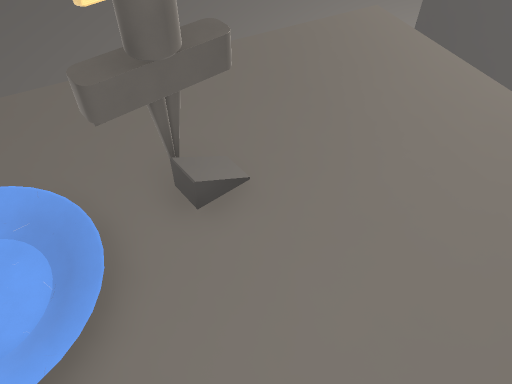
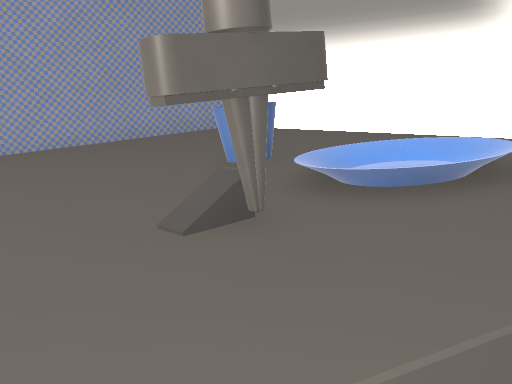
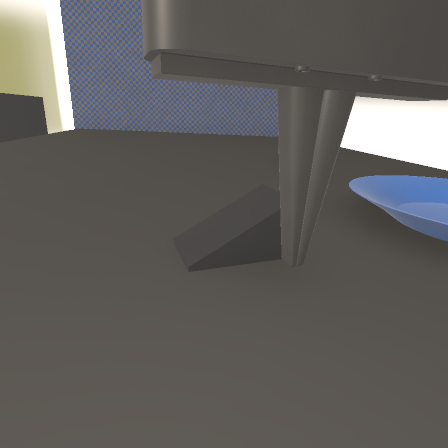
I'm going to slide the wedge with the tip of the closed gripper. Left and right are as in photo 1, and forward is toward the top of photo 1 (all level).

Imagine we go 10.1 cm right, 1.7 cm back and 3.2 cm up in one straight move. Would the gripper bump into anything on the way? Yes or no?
Yes
